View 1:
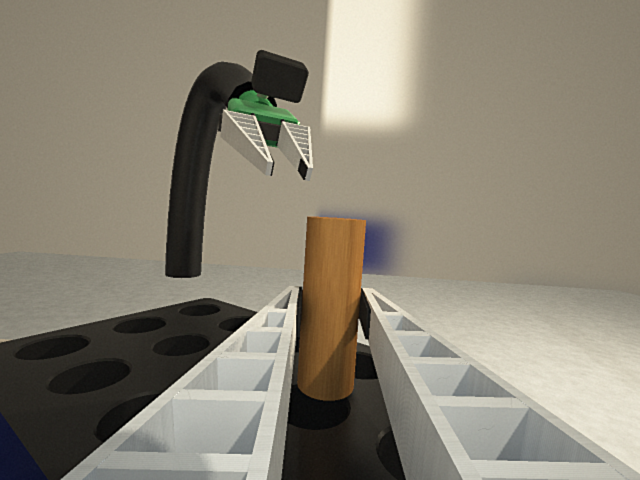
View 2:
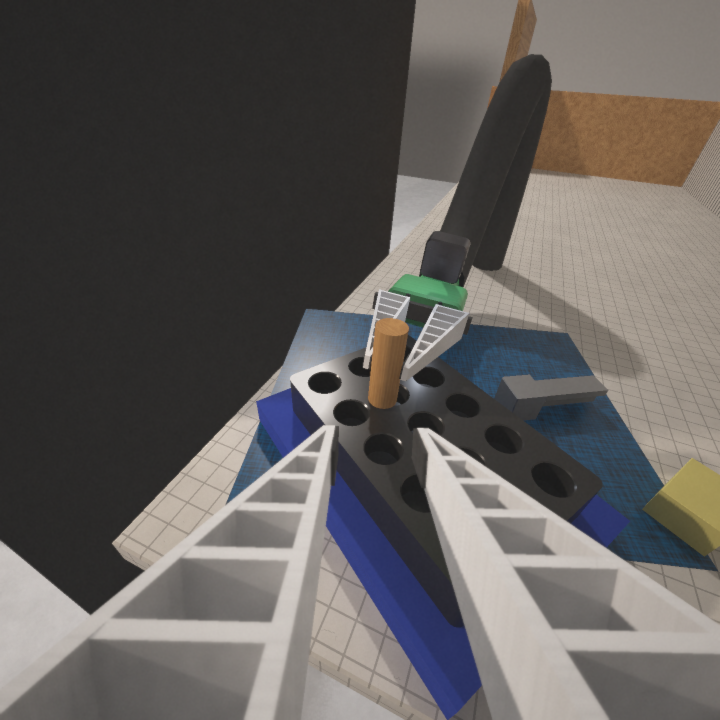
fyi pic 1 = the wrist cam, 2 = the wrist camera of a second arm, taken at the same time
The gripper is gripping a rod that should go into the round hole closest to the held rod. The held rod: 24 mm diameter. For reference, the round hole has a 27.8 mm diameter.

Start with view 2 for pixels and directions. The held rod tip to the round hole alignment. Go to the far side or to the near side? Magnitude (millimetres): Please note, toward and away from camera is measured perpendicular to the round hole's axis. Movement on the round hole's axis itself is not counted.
Far side, 10.3 mm
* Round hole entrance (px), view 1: [312, 403]
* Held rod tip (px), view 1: [325, 383]
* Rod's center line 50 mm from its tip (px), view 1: [333, 267]
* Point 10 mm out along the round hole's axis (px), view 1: [314, 378]
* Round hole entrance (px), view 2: [392, 393]
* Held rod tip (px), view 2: [382, 398]
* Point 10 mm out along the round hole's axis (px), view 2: [393, 384]
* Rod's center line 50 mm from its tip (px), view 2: [388, 349]
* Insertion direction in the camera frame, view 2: [-0.05, 0.78, 0.63]
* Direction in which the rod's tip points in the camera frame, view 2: [-0.06, 0.79, 0.61]
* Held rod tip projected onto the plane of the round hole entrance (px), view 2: [382, 400]
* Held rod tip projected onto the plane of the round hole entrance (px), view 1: [325, 387]
